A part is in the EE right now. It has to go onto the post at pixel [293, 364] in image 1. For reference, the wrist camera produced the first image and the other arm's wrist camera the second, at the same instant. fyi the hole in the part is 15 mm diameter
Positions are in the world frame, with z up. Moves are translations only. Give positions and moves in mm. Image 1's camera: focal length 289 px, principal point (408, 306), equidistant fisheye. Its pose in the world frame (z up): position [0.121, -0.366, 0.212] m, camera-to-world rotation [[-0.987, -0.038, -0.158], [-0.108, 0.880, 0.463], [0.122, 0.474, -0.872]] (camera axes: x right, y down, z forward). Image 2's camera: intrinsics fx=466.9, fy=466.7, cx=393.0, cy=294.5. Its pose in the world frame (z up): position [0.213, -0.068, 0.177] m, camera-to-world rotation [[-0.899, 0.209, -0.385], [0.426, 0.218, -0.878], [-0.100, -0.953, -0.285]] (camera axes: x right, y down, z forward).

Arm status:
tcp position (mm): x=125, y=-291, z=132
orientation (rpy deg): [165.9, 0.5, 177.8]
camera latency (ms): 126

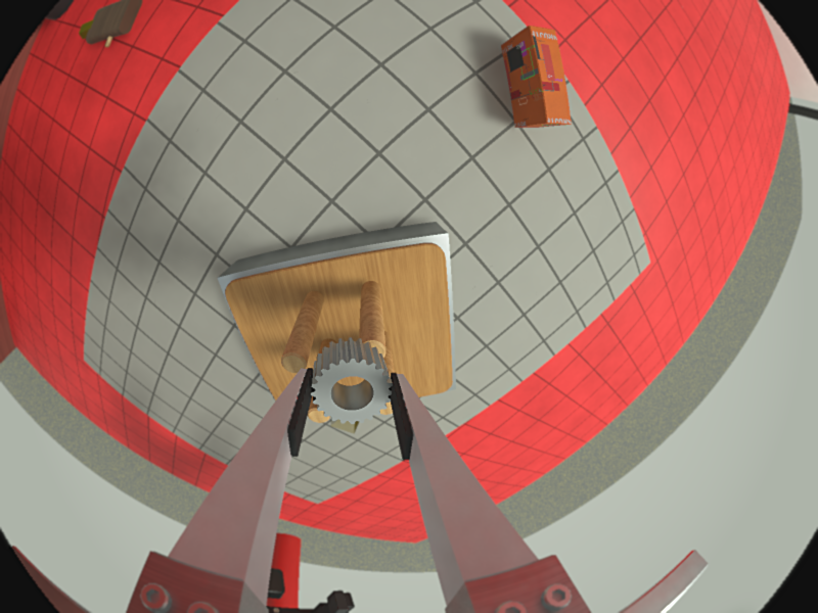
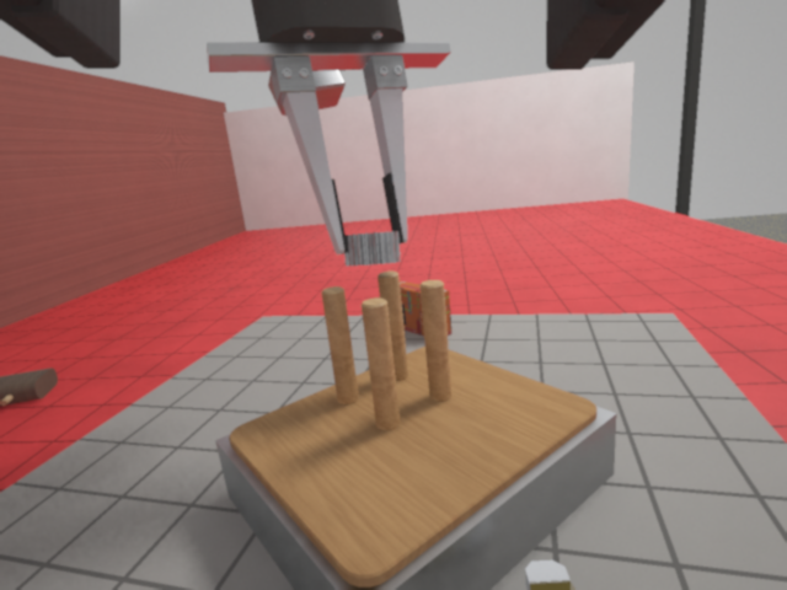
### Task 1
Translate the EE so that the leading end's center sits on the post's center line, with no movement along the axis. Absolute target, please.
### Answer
x=150, y=-286, z=132
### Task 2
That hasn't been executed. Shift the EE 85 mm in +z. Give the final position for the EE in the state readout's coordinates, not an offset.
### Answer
x=125, y=-291, z=217
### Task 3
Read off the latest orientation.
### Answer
[165.9, 0.5, 177.8]
